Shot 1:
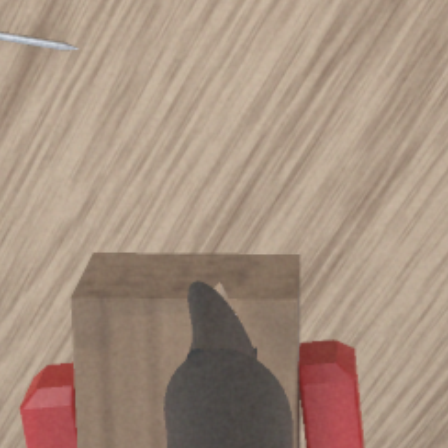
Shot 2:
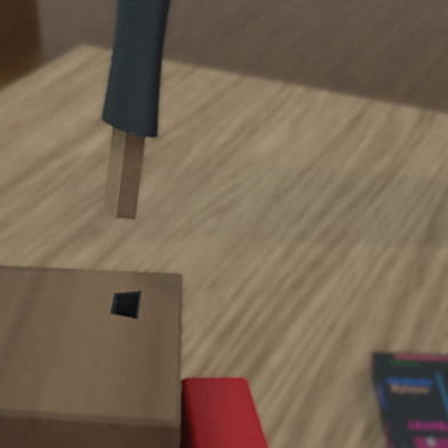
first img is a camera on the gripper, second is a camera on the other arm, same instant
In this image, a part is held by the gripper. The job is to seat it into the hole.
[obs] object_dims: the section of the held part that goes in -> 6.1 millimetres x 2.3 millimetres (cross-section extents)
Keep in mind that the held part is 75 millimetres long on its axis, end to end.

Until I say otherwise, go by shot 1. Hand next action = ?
Swing the part's back end 5 degrees left and 6 degrees to the far side, pivoting on its leading end. Twist it 26 degrees clockwise, as seen from its back end. Move the part 4 mm right and 11 mm to the far side. Then guide it straight in.
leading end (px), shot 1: [223, 308]
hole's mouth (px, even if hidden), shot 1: [244, 374]
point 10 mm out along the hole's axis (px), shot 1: [238, 412]
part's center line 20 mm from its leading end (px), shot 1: [226, 369]
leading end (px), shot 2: [118, 213]
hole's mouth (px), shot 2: [126, 303]
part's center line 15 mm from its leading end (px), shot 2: [131, 95]
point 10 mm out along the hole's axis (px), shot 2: [126, 220]
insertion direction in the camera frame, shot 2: [0.00, 0.97, 0.23]
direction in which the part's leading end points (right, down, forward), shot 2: [-0.11, 0.98, 0.15]
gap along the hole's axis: 7 mm
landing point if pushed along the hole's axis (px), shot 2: [117, 263]
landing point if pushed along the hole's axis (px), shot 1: [227, 286]
